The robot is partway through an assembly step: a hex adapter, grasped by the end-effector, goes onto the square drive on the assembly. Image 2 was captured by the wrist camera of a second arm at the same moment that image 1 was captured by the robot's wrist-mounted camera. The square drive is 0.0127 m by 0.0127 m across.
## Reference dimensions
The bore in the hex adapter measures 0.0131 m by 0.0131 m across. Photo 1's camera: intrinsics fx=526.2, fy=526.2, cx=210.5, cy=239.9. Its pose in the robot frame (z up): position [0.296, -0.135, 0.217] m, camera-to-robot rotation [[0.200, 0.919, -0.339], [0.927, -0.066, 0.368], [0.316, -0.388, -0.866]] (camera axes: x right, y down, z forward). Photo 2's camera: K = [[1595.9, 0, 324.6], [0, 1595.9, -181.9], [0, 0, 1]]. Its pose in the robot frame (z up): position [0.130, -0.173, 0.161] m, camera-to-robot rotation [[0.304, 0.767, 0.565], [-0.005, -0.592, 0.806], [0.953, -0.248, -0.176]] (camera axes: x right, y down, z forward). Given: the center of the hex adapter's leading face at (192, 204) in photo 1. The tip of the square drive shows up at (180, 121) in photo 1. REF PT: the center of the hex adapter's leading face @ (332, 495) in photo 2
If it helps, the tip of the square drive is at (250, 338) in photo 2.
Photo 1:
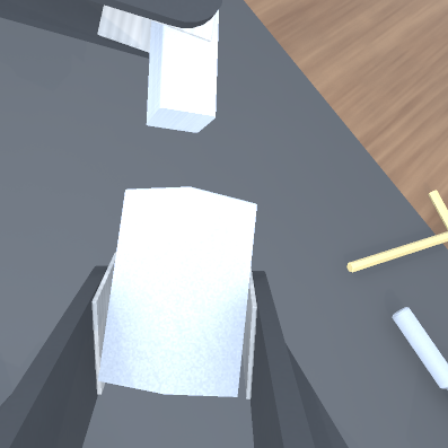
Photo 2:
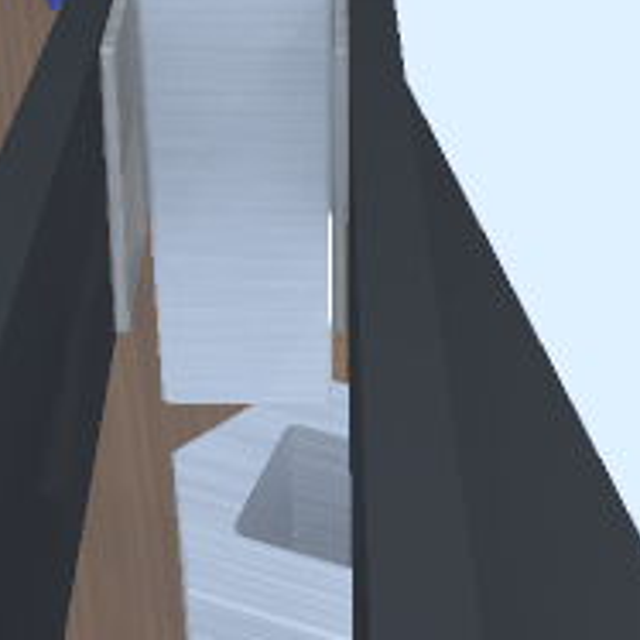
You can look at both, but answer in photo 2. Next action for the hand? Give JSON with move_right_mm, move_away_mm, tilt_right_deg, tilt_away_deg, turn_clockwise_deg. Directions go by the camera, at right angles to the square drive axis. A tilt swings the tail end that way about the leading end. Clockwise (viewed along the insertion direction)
{"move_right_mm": -6.4, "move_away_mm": -1.2, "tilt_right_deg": -1, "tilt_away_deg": 5, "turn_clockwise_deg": 21}
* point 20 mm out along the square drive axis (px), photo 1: (176, 209)
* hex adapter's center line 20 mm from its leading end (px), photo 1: (180, 300)
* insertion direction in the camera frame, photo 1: [0.03, -0.99, 0.11]
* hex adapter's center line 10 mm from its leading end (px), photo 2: (333, 581)
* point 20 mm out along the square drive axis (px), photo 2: (255, 511)
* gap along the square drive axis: 19.8 mm
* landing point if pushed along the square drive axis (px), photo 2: (332, 324)
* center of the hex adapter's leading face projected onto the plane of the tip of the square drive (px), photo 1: (195, 113)
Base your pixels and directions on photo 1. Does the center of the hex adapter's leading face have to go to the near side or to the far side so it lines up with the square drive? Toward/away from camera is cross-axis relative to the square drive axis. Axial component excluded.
far side
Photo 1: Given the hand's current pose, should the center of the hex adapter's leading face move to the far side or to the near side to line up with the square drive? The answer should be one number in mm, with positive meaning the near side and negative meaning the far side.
-5.7
